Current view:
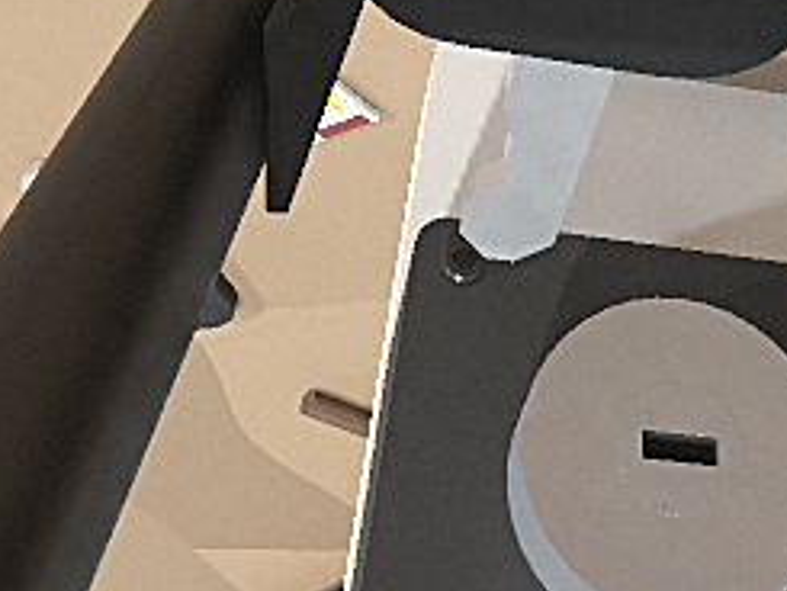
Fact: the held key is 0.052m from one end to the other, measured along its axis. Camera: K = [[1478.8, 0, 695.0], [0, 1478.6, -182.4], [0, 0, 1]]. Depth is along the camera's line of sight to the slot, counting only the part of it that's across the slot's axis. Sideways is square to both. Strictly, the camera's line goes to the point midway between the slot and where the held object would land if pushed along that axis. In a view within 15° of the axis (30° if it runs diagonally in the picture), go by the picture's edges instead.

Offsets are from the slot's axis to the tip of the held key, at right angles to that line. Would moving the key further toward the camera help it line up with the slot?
No

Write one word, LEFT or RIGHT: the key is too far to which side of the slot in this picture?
LEFT

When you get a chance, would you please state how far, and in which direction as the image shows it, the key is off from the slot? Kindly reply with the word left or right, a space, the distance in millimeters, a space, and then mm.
left 20.5 mm
